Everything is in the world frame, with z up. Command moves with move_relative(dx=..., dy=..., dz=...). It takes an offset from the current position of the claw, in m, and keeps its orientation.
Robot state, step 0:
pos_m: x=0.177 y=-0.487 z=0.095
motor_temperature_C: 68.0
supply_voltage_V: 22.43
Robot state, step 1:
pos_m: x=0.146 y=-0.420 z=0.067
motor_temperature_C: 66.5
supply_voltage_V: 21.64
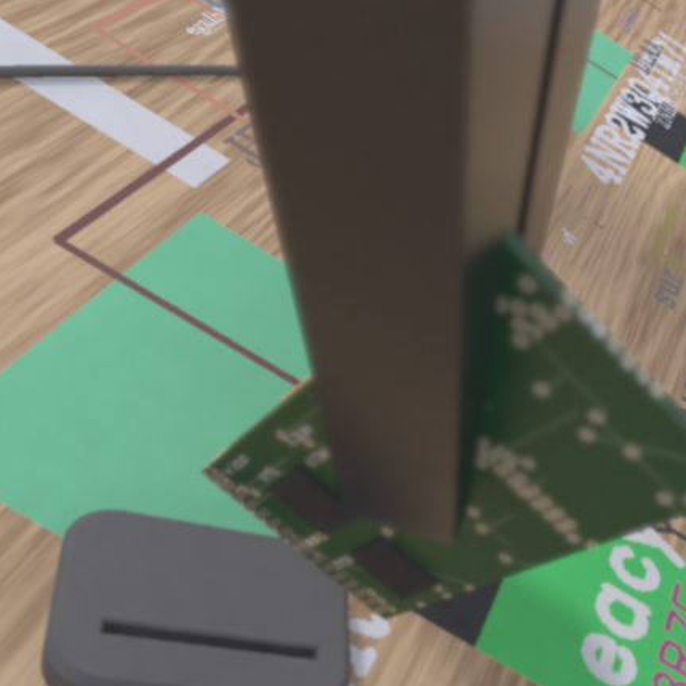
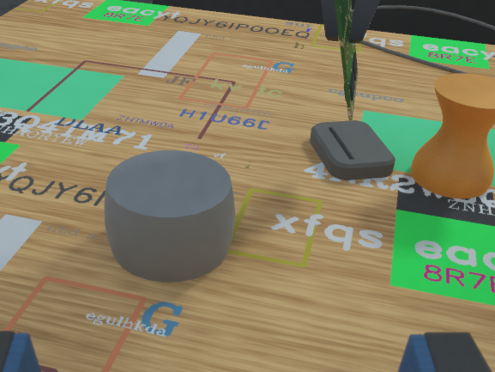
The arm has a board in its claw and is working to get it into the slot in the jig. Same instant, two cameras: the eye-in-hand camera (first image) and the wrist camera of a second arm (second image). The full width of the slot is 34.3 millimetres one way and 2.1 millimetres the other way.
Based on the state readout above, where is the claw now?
x=0.146 y=-0.420 z=0.067
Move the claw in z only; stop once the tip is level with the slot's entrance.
move_relative(dx=0.000, dy=0.000, dz=-0.028)
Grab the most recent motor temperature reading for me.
66.5 C
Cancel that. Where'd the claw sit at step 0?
x=0.177 y=-0.487 z=0.095
